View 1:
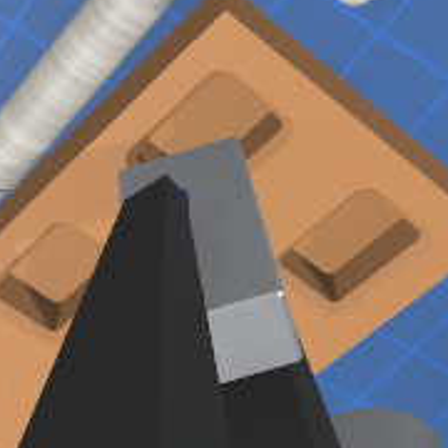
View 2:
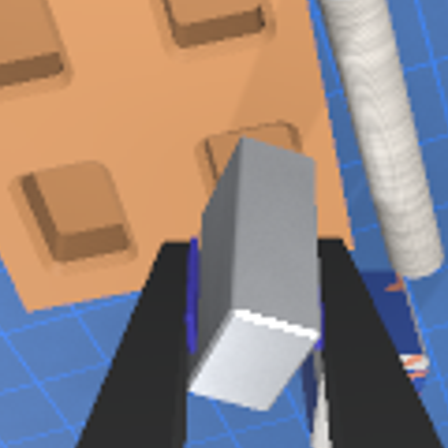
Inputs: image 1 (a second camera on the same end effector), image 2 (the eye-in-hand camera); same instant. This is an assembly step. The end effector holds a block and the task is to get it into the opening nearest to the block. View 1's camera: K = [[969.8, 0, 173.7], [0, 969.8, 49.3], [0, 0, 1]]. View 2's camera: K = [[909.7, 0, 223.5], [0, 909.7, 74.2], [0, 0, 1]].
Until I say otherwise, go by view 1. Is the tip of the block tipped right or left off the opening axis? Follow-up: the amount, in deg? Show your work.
Tip at [187, 182]
30 mm back along its center line: [210, 297]
If it were straight, that would be at [185, 294]
The difference has a component of 24.2 px right
At about 6.4 px/mm, that's 24.2 / 6.4 = 3.8 mm
Its rear end leans asin(3.8 / 30) = 7° that way, so its tip points left
Answer: left, 7°

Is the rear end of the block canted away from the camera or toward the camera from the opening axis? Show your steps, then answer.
If it were straight, the block would be seen about 35° from end-on
It's seen about 37° from end-on
Its rear end leans 37 - 35 = 2° away from the camera, so its tip points toward the camera
Answer: away

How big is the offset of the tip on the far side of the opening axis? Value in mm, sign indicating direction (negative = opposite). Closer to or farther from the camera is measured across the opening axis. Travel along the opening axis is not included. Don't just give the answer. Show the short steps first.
View 1: tip at [187, 182], opening at [208, 145]
View 2: tip at [257, 185], opening at [257, 184]
Let g be the gap along the axis, d the offset away from view 1's camera, and s the offset to the right in view 1
s ≈ -4.0 mm
In view 1 it looks 6.6 mm out along the axis: 0.54 g + 0.84 d + 0.02 s = 6.6
In view 2 it looks 0.1 mm out along the axis: 0.64 g - 0.51 d + 0.57 s = 0.1
Solving: g = 6.6 mm, d = 3.7 mm
Answer: +3.7

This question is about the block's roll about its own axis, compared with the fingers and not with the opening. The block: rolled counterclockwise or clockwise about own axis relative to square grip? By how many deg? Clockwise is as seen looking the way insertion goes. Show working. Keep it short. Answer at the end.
Across its tip, its midline runs from [131, 199] to [243, 165]
Square in the fingers, that would run from [142, 214] to [233, 150]
So it's rolled about 22° clockwise
Answer: clockwise, 22°

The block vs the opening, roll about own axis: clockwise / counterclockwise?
clockwise

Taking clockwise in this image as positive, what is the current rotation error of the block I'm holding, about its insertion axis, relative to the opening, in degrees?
+32°

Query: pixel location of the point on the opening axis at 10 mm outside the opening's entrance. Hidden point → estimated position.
[209, 176]

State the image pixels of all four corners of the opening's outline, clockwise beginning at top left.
[131, 161], [220, 76], [287, 130], [198, 210]

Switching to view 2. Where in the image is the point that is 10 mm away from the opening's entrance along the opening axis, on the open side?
[261, 217]

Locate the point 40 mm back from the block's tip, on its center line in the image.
[250, 361]

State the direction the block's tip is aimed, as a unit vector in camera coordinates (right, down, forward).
[0.05, -0.60, 0.80]

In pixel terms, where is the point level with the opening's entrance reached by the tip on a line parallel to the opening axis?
[254, 163]

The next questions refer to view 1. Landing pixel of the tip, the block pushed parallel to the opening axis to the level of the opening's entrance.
[187, 162]

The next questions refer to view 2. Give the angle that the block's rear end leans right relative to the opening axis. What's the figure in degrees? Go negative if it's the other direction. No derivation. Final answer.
-6

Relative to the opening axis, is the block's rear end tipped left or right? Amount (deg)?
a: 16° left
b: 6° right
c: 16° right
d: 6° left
d
